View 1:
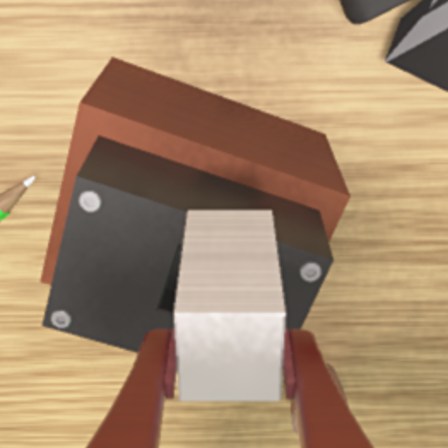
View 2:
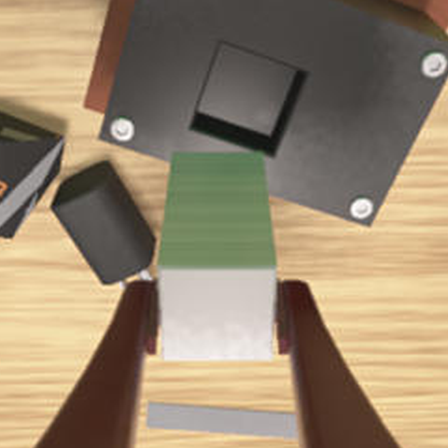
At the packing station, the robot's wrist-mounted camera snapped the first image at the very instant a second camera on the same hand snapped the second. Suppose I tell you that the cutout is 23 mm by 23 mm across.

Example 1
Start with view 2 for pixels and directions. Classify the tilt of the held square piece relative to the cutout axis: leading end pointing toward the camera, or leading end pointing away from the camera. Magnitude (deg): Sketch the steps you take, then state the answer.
Leading end at (217, 193)
50 mm back along its center line: (217, 299)
If it were straight, that would be at (216, 299)
The difference has a component of 0.0 px away from the camera
At about 4.14 px/mm, that's 0.0 / 4.14 = 0.0 mm
Its back end leans asin(0.0 / 50) = 0° that way
Final answer: 0°
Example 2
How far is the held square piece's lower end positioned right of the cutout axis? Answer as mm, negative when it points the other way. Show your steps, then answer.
Leading end at (217, 193), cutout at (248, 101)
Gap along the axis ≈ 12.1 mm
Pushed straight in, it lands at (217, 173)
Its miss has a component of 33.7 px left
Scale that way ≈ 3.8 px/mm
Offset = 33.7 / 3.8 = 8.9 mm
Final answer: -8.9
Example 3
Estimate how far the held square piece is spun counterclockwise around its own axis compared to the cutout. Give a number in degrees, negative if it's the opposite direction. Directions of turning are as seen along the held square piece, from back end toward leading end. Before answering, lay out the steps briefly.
Across its leading end, its midline runs from (175, 193) to (258, 193)
Matched to the cutout, that would run from (177, 180) to (256, 205)
So it's rolled about 19° counterclockwise
Final answer: +19
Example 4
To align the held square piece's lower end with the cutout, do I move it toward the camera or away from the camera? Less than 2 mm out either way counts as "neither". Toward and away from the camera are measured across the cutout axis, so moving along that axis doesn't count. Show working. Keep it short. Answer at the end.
View 2: leading end at (217, 193), cutout at (248, 101)
View 1: leading end at (229, 247), cutout at (204, 290)
Let g be the gap along the axis, d the offset away from view 2's camera, and s the offset to the right in view 2
s ≈ -8.9 mm
In view 2 it looks 21.7 mm out along the axis: 0.32 g + 0.95 d + 0.07 s = 21.7
In view 1 it looks -12.2 mm out along the axis: 0.48 g - 0.87 d + 0.11 s = -12.2
Solving: g = 11.9 mm, d = 19.5 mm
Final answer: toward
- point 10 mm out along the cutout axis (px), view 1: (203, 306)
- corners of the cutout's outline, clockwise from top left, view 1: (179, 246), (251, 269), (227, 329), (158, 309)
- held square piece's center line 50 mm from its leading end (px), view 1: (229, 345)
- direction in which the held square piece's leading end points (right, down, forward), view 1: [0.00, -0.56, 0.83]
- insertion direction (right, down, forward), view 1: [0.00, -0.56, 0.83]
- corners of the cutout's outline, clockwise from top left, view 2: (220, 42), (307, 74), (273, 155), (191, 128)
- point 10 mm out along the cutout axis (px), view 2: (249, 115)
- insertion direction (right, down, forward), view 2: [0.00, -0.56, 0.83]
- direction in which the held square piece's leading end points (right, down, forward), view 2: [0.00, -0.56, 0.83]
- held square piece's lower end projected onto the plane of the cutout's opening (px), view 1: (229, 230)
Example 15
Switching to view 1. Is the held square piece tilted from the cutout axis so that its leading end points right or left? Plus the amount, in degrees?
0°
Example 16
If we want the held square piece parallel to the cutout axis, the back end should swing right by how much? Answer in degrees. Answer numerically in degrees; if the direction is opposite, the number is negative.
0
